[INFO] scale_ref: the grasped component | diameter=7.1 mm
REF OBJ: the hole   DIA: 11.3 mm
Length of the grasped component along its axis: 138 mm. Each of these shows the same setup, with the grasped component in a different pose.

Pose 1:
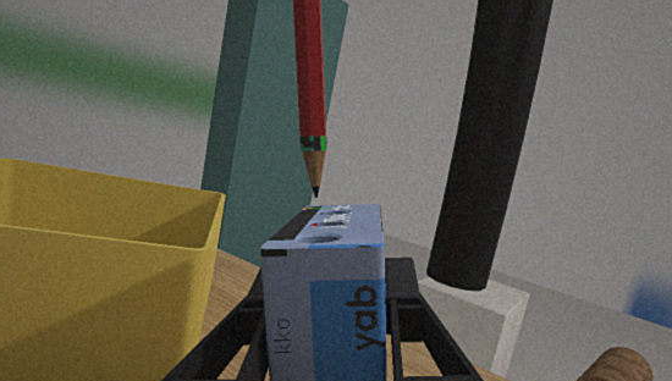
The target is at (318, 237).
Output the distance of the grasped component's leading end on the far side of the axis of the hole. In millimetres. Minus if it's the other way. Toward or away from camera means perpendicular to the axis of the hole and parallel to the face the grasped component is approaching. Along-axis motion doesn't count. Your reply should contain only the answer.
0.0
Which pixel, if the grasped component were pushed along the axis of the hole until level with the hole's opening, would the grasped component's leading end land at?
(318, 237)
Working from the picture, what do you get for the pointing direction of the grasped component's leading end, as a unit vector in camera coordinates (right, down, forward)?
[0.02, 0.98, 0.18]

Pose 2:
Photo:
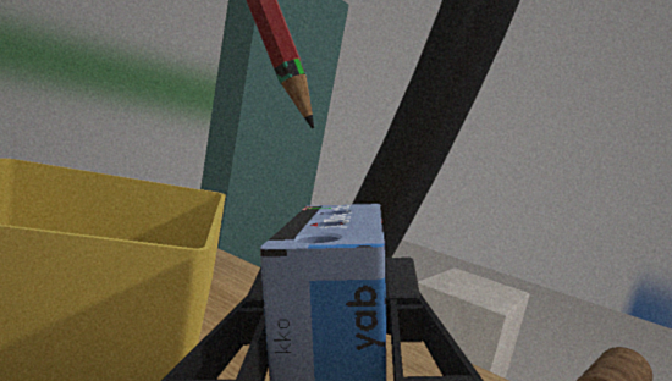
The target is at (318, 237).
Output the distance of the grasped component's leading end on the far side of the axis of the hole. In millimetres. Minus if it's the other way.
-5.5
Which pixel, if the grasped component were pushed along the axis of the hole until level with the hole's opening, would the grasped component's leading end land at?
(318, 242)
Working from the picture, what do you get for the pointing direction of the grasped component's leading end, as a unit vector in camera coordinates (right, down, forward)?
[0.36, 0.92, 0.13]

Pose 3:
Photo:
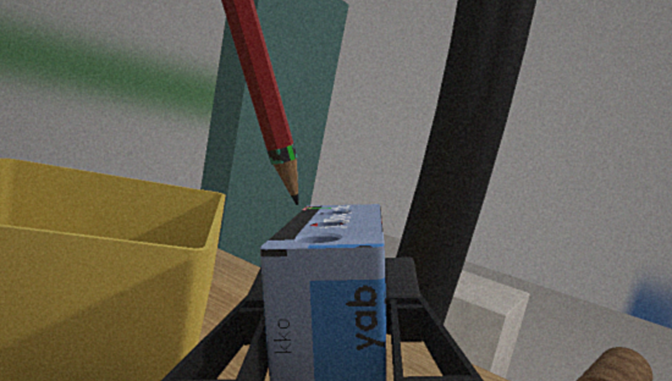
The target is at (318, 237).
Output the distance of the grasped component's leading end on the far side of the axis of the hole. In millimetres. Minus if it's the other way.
1.8
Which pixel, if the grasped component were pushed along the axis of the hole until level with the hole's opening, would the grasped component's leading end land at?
(299, 237)
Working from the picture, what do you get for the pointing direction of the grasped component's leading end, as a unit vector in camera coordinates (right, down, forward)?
[0.22, 0.92, 0.33]

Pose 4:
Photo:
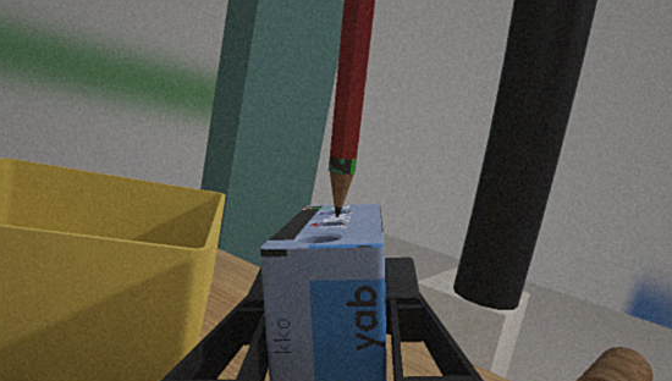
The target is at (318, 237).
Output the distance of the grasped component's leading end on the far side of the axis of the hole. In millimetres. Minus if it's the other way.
-6.6
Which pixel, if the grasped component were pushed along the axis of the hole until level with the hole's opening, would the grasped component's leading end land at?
(338, 242)
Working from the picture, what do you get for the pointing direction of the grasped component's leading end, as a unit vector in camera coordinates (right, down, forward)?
[-0.13, 0.92, 0.38]

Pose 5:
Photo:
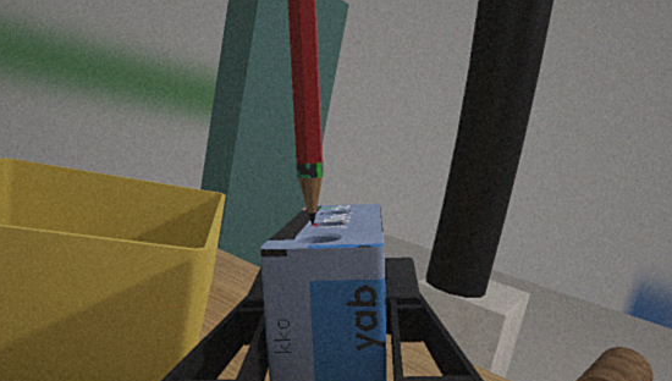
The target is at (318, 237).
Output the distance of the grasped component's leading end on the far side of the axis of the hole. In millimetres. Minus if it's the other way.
-1.1
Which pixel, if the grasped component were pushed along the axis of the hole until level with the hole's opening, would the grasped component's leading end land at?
(313, 238)
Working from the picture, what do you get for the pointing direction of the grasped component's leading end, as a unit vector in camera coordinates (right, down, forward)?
[0.02, 0.98, 0.18]

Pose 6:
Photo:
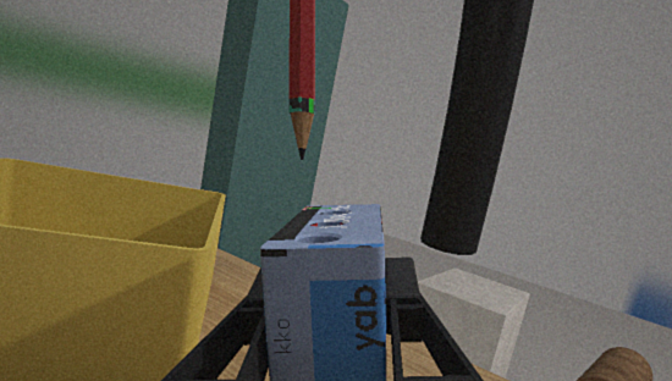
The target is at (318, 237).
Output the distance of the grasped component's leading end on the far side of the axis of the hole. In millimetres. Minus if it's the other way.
4.8
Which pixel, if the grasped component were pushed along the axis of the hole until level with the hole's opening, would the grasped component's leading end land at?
(305, 234)
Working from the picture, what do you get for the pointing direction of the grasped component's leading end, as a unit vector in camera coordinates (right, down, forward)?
[-0.01, 1.00, 0.05]

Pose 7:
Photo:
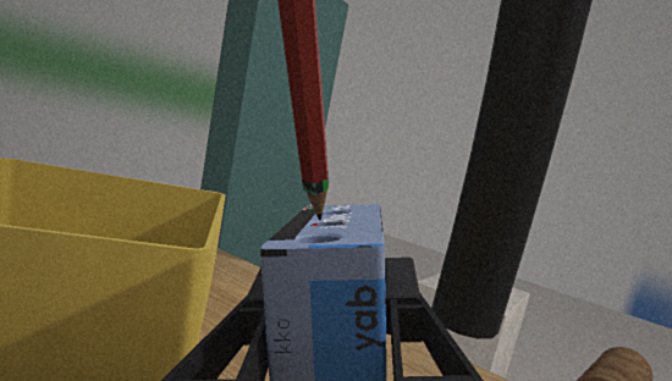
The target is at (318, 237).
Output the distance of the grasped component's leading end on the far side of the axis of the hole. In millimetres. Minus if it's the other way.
4.8
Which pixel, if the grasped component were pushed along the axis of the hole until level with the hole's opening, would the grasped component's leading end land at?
(320, 233)
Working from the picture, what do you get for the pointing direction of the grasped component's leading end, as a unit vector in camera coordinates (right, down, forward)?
[-0.01, 0.71, 0.70]

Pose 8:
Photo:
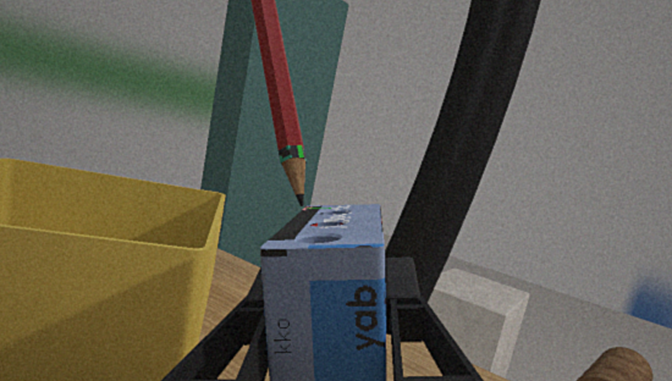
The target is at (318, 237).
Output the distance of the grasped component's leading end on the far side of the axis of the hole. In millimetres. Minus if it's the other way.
-1.5
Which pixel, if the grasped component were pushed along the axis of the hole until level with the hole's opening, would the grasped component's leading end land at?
(303, 239)
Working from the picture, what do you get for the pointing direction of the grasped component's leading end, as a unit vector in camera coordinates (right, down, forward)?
[0.21, 0.95, -0.23]
